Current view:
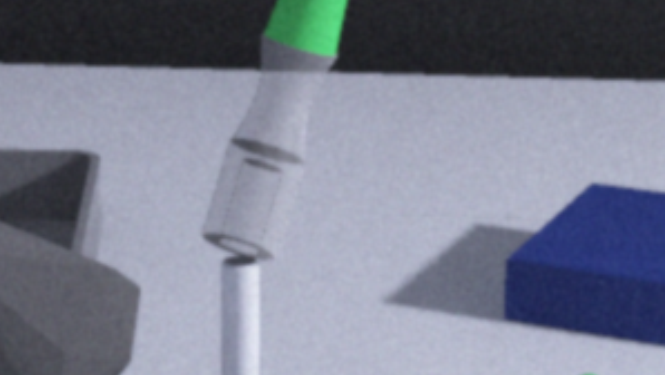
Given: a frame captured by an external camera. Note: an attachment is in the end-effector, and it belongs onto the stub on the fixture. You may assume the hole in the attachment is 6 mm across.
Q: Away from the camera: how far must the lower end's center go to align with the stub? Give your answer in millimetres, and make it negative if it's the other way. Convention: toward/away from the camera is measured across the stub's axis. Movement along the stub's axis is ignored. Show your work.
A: Lower end at [238, 246], stub at [239, 261]
Gap along the axis ≈ 1.7 mm
Pushed straight on, it lands at [238, 257]
Its miss has a component of 3.7 px farther from the camera
Scale that way ≈ 2.19 px/mm
Offset = 3.7 / 2.19 = 1.7 mm
=> -1.7
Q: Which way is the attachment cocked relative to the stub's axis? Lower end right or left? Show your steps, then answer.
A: Lower end at [238, 246]
30 mm back along its center line: [297, 52]
If it were straight, that would be at [239, 48]
The difference has a component of 58.0 px right
At about 6.98 px/mm, that's 58.0 / 6.98 = 8.3 mm
Its upper end leans asin(8.3 / 30) = 16° that way, so its lower end points left
=> Left
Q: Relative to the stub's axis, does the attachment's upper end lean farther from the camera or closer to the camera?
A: Farther
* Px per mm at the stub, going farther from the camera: 2.2
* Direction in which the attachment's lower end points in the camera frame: [-0.26, 0.95, 0.16]
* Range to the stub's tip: 36.1 cm
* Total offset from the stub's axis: 1.7 mm
